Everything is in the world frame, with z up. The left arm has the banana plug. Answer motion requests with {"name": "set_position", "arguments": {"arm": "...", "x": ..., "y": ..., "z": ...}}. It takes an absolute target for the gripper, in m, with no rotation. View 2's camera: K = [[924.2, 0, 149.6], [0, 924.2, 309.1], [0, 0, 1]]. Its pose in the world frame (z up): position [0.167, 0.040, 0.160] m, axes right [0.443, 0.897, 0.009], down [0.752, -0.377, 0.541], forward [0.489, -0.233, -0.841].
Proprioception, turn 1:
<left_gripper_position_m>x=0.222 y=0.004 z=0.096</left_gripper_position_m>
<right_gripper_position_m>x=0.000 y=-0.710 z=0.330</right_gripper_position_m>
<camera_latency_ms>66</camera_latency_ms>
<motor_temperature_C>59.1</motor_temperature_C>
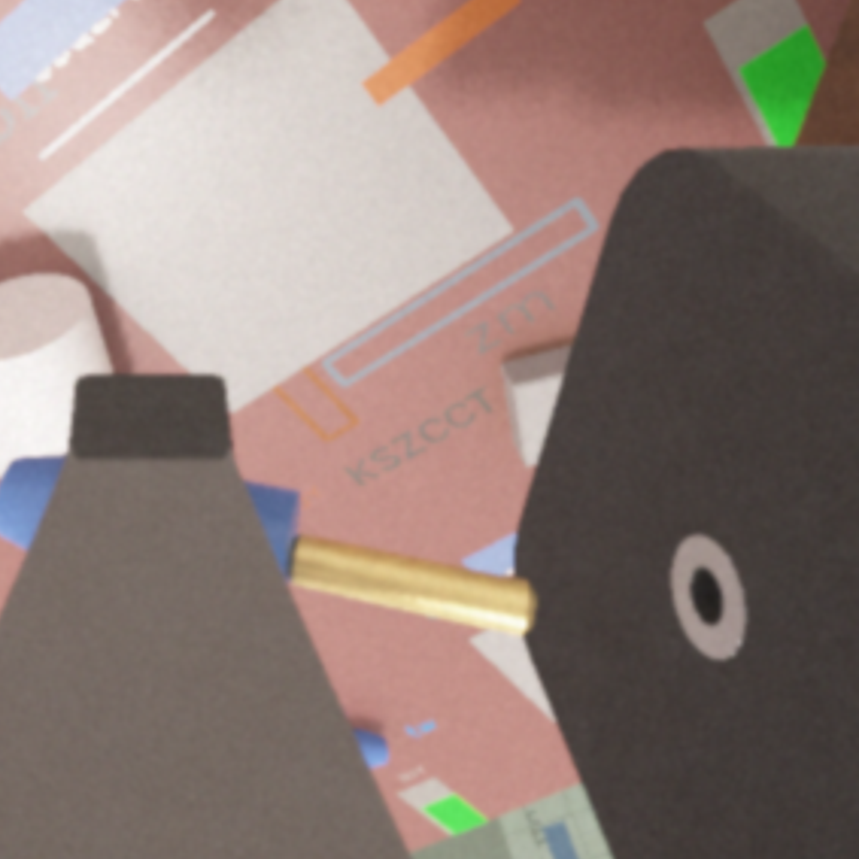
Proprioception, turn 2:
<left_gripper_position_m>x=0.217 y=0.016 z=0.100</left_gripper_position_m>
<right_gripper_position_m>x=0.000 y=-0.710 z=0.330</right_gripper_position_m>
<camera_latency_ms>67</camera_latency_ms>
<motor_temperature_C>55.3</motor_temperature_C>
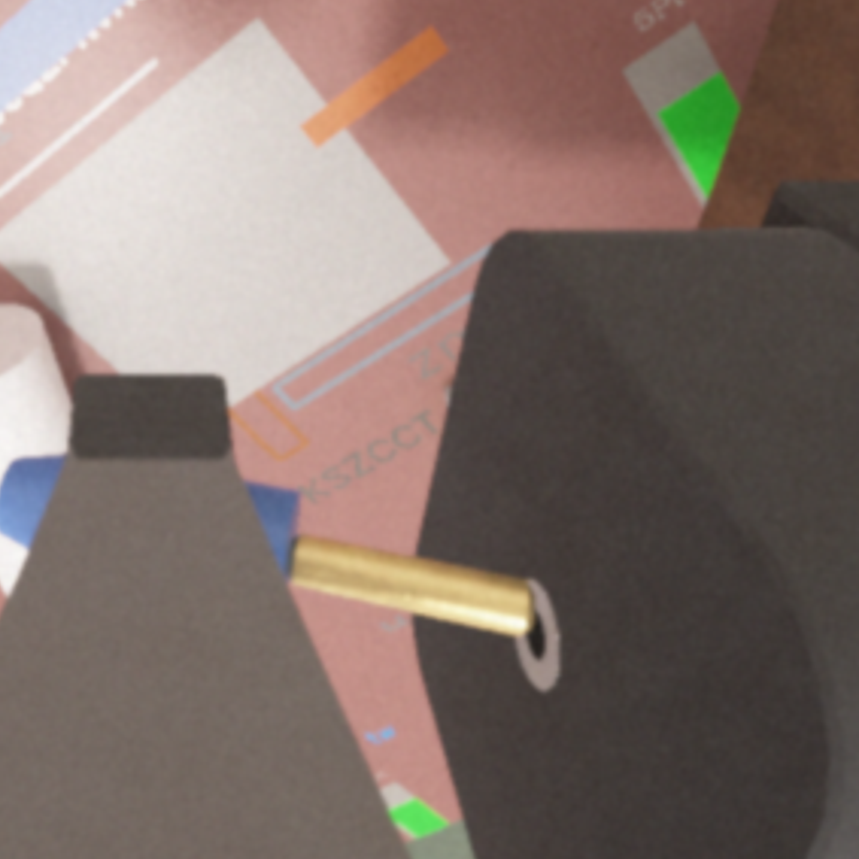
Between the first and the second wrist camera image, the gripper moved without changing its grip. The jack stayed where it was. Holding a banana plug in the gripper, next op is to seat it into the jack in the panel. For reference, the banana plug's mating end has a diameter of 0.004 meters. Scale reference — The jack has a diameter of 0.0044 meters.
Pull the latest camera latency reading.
67 ms
